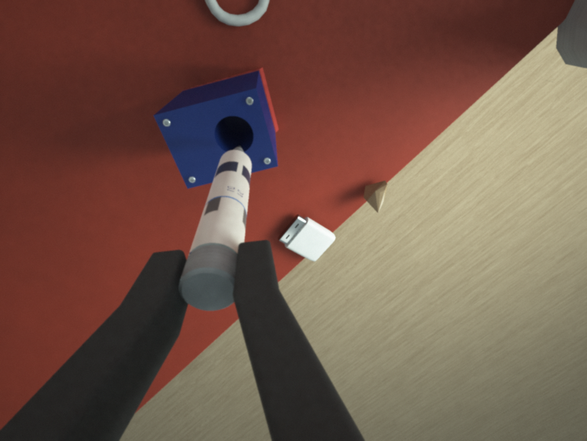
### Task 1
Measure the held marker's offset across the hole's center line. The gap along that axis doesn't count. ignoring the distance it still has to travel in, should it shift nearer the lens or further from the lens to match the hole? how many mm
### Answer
nearer the lens, 3.3 mm

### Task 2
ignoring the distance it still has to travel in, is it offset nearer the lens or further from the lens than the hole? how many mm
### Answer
further from the lens, 3.3 mm

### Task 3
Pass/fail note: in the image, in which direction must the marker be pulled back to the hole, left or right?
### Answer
Left

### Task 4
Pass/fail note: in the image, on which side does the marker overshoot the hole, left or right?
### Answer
Right
